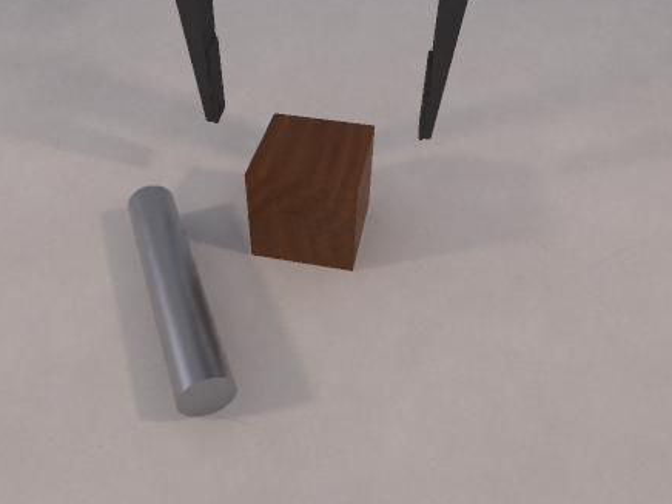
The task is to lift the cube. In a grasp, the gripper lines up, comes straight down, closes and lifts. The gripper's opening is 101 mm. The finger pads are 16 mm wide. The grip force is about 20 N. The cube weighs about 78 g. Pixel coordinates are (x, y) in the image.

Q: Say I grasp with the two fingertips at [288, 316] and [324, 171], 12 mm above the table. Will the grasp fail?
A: No
